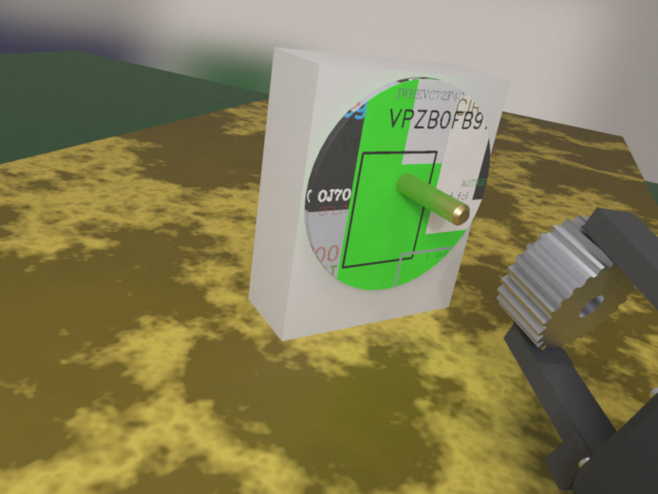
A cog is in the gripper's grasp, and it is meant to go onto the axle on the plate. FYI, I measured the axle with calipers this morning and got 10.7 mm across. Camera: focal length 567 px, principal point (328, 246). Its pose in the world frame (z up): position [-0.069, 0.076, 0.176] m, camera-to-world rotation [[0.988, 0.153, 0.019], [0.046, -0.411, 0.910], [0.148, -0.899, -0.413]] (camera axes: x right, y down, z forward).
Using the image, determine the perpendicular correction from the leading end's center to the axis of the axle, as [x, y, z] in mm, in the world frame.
[0.0, 0.0, 0.0]
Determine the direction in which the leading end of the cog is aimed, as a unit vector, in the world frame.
[-0.53, 0.81, 0.25]
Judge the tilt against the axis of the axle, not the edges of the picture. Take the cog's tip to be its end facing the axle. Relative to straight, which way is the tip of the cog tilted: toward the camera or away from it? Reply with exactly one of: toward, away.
toward
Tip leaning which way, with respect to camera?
Toward the camera.
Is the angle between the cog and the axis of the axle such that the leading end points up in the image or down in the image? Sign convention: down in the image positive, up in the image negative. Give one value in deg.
-13
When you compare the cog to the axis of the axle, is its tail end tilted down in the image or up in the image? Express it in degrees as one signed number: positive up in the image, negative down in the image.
-13
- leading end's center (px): (547, 264)
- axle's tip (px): (464, 216)
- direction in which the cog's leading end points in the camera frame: [-0.45, -0.64, 0.62]
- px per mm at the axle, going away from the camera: 1.4
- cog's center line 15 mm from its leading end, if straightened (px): (579, 282)
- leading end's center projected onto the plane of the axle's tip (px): (464, 216)
